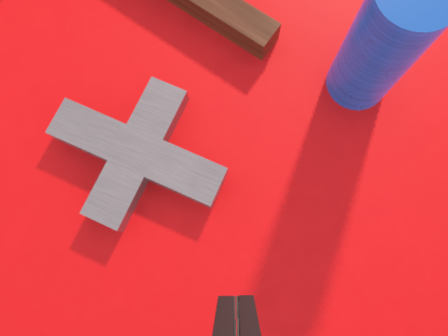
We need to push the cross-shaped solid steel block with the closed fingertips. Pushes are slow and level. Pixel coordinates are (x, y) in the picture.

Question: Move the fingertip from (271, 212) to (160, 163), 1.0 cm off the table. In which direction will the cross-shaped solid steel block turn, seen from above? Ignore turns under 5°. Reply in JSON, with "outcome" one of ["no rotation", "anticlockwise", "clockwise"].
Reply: {"outcome": "no rotation"}
